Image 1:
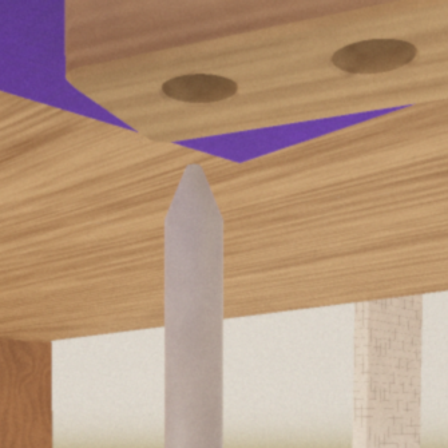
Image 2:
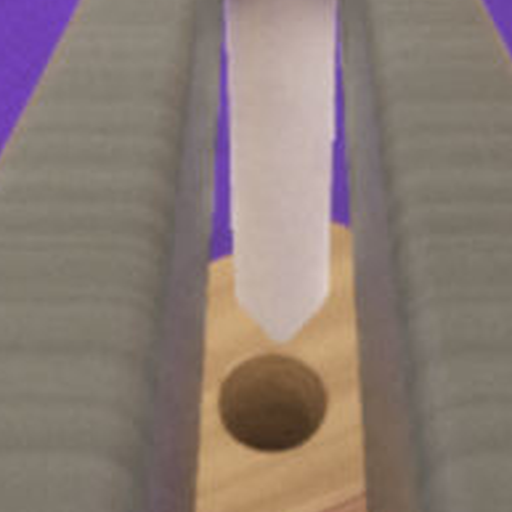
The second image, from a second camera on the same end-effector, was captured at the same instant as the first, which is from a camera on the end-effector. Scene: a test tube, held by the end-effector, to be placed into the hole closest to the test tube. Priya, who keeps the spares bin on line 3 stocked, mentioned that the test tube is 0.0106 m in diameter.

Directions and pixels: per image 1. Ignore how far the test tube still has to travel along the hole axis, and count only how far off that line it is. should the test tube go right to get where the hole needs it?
yes
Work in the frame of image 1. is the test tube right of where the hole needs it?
no
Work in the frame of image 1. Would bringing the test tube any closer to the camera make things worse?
No
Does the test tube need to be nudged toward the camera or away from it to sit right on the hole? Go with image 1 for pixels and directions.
Toward it
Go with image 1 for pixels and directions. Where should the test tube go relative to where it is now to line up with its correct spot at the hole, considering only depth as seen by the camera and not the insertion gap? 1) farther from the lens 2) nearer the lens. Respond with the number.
2
